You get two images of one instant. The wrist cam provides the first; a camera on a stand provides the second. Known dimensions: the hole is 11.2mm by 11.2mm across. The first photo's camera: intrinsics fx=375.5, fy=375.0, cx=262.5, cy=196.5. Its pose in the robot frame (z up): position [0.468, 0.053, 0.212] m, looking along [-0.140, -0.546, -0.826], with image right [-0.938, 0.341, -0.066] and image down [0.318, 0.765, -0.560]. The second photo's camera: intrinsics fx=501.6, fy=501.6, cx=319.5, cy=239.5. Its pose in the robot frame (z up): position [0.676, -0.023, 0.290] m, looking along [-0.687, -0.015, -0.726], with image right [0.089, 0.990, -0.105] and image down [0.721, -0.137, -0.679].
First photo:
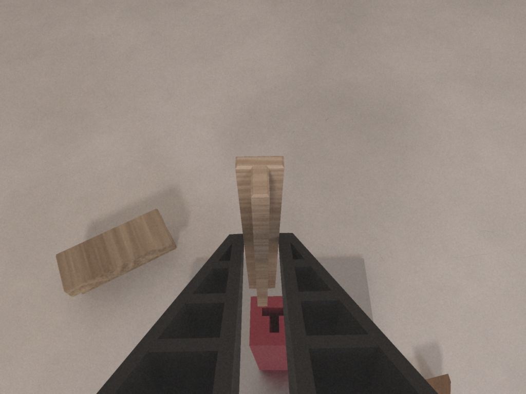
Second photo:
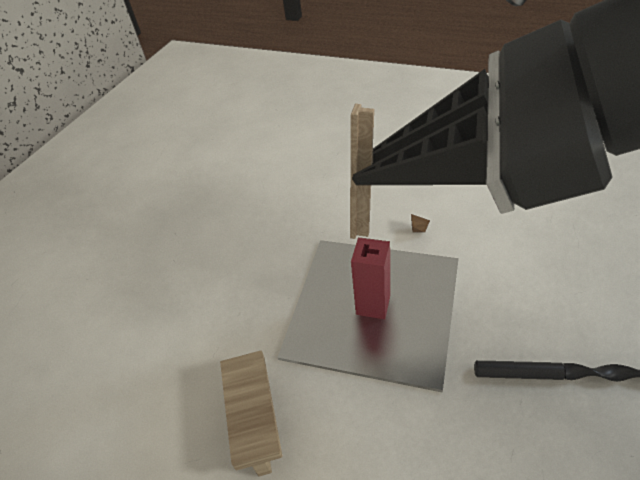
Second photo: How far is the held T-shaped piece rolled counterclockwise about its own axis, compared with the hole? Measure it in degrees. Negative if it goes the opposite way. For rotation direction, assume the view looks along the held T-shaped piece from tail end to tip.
2
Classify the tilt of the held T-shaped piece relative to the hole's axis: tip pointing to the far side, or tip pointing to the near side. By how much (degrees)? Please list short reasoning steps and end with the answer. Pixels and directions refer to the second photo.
If it were straight, the held T-shaped piece would be seen about 44° from end-on
It's seen about 46° from end-on
Its tail end leans 46 - 44 = 2° to the far side, so its tip points to the near side
=> 2° to the near side
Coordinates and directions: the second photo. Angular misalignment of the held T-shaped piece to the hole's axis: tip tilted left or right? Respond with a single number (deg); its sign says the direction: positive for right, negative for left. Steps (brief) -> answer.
Tip at (360, 234)
50 mm back along its center line: (361, 169)
If it were straight, that would be at (355, 172)
The difference has a component of 6.0 px right
At about 1.8 px/mm, that's 6.0 / 1.8 = 3.3 mm
Its tail end leans asin(3.3 / 50) = 4° that way, so its tip points left
=> -4
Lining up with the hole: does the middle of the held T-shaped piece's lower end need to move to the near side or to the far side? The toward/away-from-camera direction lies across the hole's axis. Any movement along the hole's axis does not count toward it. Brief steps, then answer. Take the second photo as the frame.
The second photo: tip at (360, 234), hole at (370, 251)
The first photo: tip at (262, 293), hole at (274, 319)
Let g be the gap along the axis, d the offset away from the second photo's camera, and s the offset to the right in the second photo
s ≈ -6.1 mm
In the second photo it looks 11.0 mm out along the axis: 0.66 g + 0.75 d + 0.01 s = 11.0
In the first photo it looks -3.4 mm across the axis (right is positive): 0.99 d + 0.11 s = -3.4
Solving: g = 19.9 mm, d = -2.8 mm
=> far side
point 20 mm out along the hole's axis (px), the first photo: (272, 305)
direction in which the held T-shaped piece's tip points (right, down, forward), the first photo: [0.00, 0.52, 0.86]
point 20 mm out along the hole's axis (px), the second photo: (369, 230)
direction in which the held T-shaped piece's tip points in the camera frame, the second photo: [0.04, 0.72, 0.70]
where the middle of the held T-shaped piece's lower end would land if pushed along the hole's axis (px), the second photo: (361, 254)
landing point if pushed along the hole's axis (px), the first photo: (265, 308)
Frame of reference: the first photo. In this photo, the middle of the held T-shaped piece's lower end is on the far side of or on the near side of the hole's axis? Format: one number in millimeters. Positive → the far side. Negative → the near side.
5.9
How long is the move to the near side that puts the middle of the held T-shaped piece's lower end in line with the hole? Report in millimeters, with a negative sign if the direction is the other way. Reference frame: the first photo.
5.9
